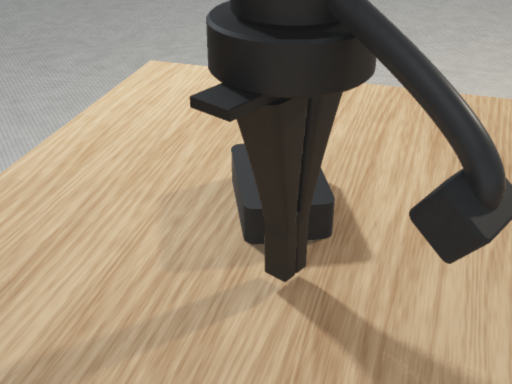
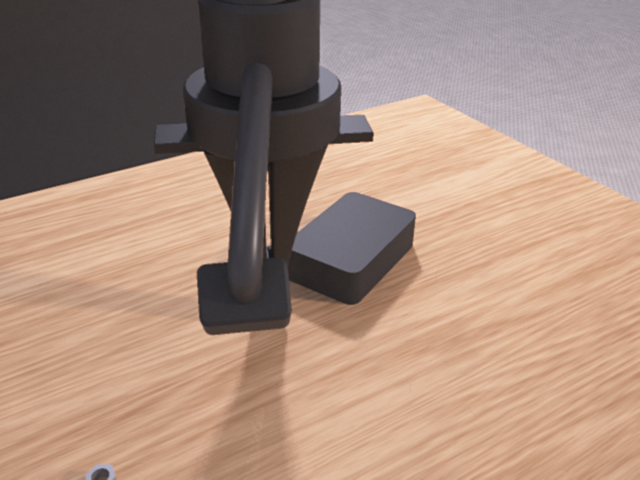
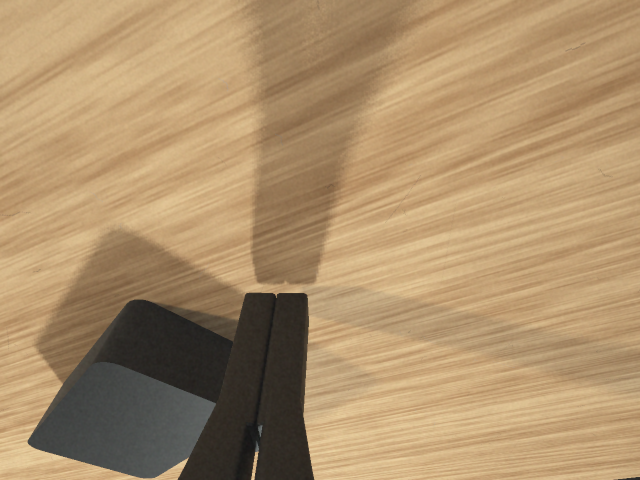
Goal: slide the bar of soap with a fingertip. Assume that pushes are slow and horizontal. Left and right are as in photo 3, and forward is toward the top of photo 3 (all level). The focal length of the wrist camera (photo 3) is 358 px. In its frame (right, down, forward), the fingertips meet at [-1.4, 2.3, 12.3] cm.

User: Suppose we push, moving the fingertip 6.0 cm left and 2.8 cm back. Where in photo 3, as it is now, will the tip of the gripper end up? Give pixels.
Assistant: [132, 353]

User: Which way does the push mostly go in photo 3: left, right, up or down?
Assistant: left

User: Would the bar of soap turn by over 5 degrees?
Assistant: Yes

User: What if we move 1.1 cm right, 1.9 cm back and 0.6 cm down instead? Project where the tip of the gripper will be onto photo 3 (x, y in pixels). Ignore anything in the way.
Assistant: [310, 329]

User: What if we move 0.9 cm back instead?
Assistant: [280, 325]

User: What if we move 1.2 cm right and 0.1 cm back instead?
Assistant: [312, 310]
